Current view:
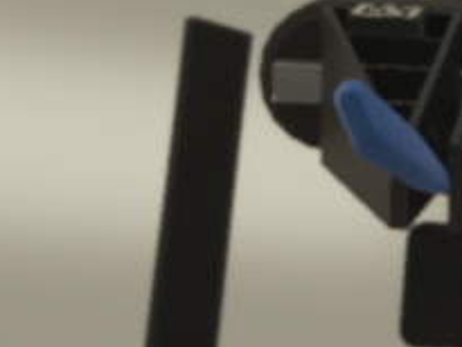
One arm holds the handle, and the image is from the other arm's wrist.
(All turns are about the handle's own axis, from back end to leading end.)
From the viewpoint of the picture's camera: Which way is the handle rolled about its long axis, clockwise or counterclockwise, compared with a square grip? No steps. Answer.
counterclockwise

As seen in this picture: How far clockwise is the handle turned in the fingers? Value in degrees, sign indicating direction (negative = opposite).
-28

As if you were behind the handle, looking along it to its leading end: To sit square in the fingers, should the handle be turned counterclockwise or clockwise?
counterclockwise

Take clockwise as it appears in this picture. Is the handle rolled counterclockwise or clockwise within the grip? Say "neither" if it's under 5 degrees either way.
counterclockwise
